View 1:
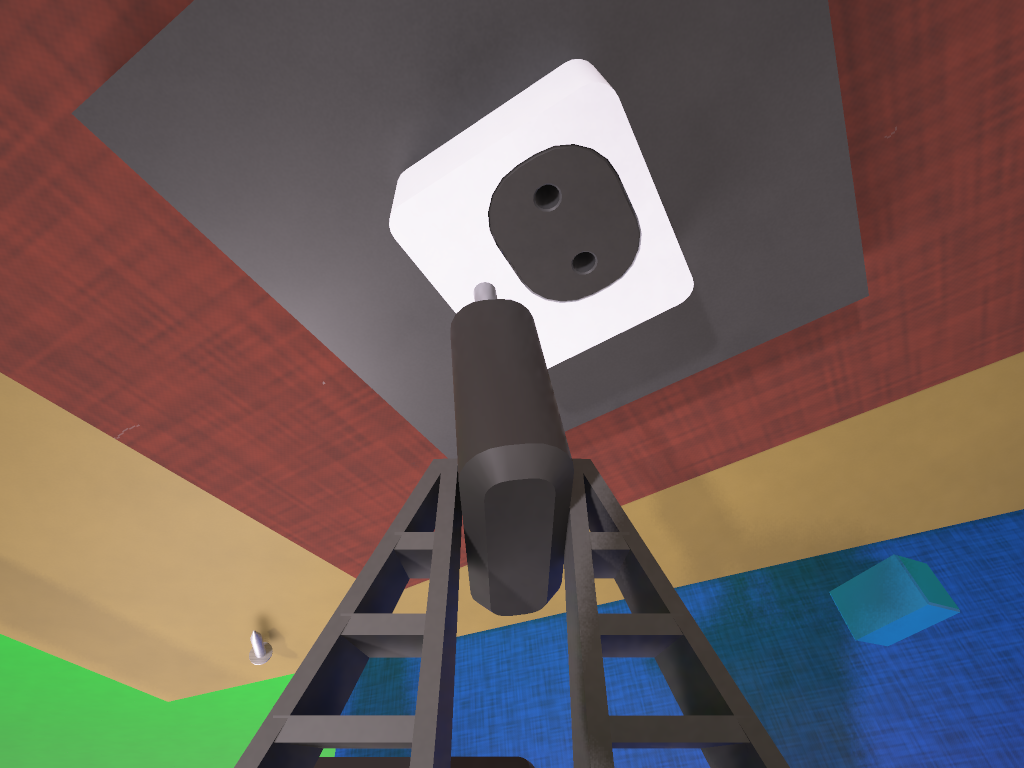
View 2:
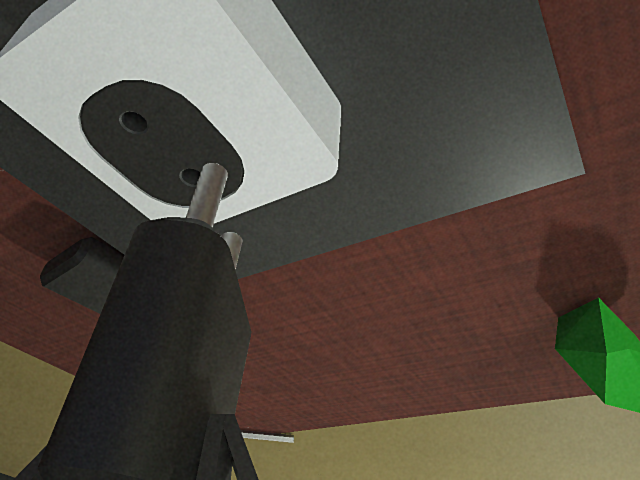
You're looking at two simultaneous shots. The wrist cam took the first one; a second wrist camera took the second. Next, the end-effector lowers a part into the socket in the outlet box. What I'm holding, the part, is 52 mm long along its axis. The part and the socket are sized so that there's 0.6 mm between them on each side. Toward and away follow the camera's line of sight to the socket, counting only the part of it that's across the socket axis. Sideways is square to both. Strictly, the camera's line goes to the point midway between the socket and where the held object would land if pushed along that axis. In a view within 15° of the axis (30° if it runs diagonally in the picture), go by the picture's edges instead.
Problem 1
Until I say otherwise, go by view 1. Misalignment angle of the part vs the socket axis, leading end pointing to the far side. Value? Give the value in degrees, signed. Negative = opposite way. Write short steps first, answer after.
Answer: If it were straight, the part would be seen about 36° from end-on
It's seen about 35° from end-on
Its back end leans 36 - 35 = 1° to the near side, so its leading end points to the far side
Answer: 1
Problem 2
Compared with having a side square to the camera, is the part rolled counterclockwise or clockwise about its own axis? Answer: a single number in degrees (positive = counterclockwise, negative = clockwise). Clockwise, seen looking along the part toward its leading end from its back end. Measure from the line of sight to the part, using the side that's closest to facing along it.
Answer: -5
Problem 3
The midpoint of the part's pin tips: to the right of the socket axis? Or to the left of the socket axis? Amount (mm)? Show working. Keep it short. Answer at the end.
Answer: Leading end at [486, 331], socket at [566, 231]
Gap along the axis ≈ 24.1 mm
Pushed straight in, it lands at [482, 271]
Its miss has a component of 90.8 px left
Scale that way ≈ 4.27 px/mm
Offset = 90.8 / 4.27 = 21.3 mm
Answer: left, 21.3 mm
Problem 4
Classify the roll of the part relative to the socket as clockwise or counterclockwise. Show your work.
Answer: Across its leading end, its midline runs from [476, 331] to [496, 330]
Matched to the socket, that would run from [477, 335] to [494, 326]
So it's rolled about 30° clockwise
Answer: clockwise
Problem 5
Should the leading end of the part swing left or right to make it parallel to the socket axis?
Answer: right
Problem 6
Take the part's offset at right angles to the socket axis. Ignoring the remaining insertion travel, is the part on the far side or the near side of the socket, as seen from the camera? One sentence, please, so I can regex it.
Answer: It is on the far side.
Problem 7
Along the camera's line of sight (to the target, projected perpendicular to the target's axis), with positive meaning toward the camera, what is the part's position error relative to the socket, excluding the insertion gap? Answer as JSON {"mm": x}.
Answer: {"mm": -5.5}
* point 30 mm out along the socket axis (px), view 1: [591, 304]
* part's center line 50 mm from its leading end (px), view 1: [517, 541]
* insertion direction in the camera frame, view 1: [-0.08, -0.67, 0.74]
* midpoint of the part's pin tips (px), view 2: [224, 206]
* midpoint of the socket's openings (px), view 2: [164, 152]
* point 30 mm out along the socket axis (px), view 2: [125, 256]
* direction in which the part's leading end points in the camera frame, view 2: [0.11, -0.80, 0.59]
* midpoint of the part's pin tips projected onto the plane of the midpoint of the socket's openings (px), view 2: [244, 122]
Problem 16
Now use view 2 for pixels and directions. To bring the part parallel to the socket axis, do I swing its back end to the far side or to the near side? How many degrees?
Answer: near side, 2°
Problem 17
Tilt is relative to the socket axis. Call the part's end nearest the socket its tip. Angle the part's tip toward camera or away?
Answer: away
